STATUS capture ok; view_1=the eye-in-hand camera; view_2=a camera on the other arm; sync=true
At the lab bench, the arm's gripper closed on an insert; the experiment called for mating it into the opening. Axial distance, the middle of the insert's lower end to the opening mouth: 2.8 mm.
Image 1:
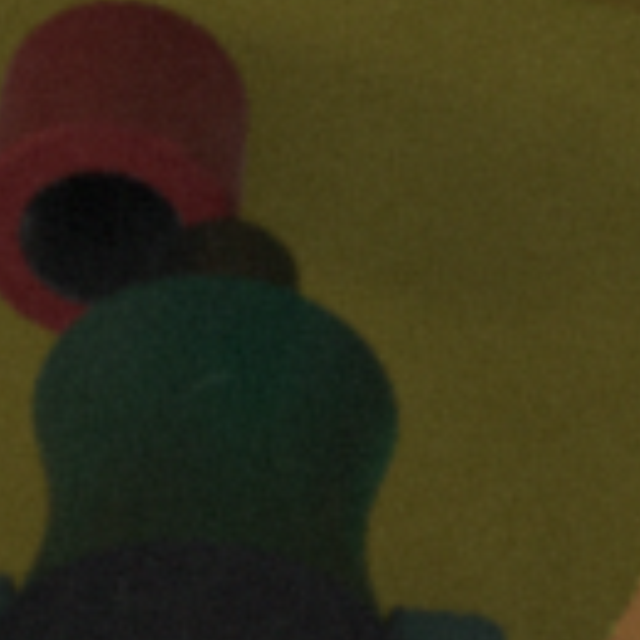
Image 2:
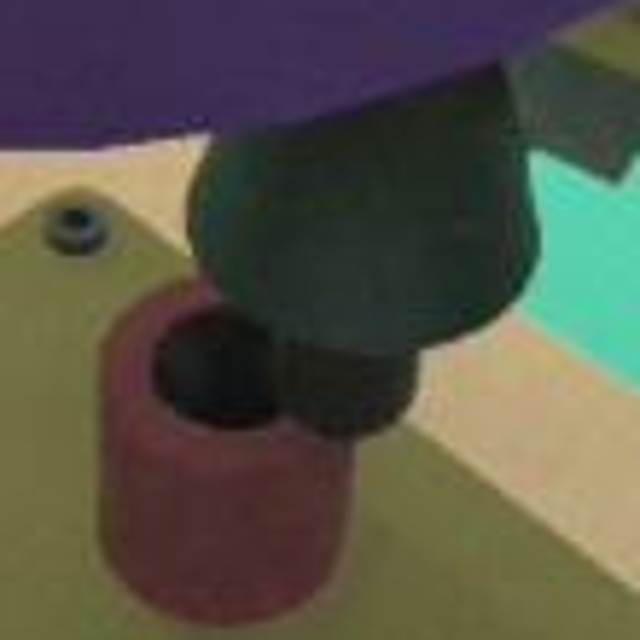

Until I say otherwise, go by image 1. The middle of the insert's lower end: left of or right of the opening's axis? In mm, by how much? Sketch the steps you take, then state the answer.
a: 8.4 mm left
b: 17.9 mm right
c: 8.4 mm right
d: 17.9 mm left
Leading end at [226, 270], opening at [103, 241]
Gap along the axis ≈ 2.8 mm
Pushed straight in, it lands at [228, 245]
Its miss has a component of 124.7 px right
Scale that way ≈ 14.76 px/mm
Offset = 124.7 / 14.76 = 8.4 mm
Answer: c
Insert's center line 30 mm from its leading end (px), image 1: [201, 592]
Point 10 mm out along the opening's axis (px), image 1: [88, 331]
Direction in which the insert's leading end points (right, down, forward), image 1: [0.06, -0.64, 0.77]
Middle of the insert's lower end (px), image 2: [342, 389]
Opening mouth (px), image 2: [230, 365]
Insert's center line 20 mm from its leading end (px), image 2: [367, 168]
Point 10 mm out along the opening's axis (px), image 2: [237, 262]
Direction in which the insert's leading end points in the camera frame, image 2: [-0.04, 0.80, 0.60]
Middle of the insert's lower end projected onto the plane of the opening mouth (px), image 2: [339, 417]
